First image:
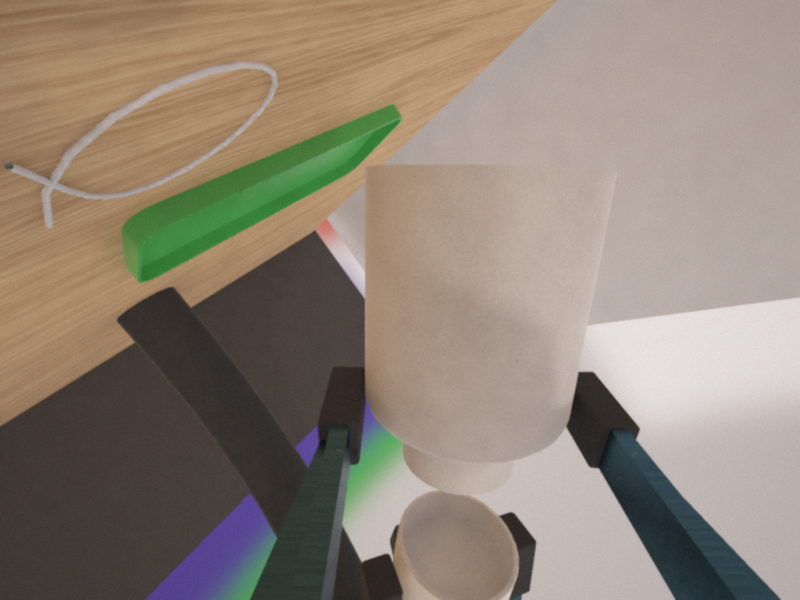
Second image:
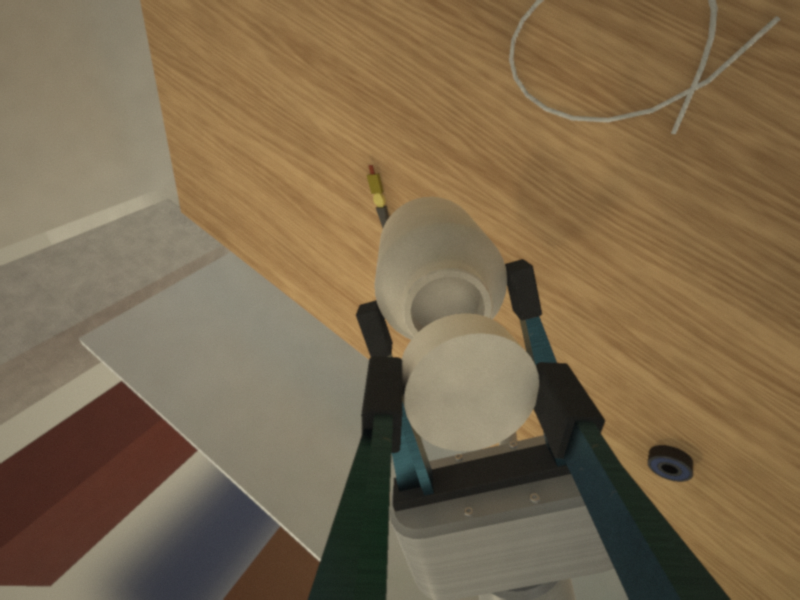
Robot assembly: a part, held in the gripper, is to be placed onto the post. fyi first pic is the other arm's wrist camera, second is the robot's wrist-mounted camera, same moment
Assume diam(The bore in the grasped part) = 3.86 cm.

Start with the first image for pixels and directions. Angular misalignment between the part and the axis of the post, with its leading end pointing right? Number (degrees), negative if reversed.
7
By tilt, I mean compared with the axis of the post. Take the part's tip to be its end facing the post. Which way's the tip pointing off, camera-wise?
Toward the camera.
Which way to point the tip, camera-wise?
Away from the camera.
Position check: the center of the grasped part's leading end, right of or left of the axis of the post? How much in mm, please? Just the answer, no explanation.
Right, 3 mm
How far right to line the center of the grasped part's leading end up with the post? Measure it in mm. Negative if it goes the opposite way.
-3
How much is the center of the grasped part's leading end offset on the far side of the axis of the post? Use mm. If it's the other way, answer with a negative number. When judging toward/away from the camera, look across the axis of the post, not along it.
-6
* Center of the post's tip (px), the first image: (457, 453)
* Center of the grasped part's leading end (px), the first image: (457, 539)
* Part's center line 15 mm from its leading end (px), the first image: (449, 568)
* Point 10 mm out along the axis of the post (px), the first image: (454, 476)
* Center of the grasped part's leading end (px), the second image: (459, 369)
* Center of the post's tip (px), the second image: (447, 311)
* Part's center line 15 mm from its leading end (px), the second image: (471, 394)
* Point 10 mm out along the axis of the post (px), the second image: (451, 323)
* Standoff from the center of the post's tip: 31 mm
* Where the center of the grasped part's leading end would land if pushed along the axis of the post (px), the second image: (448, 326)
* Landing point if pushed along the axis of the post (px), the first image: (465, 467)
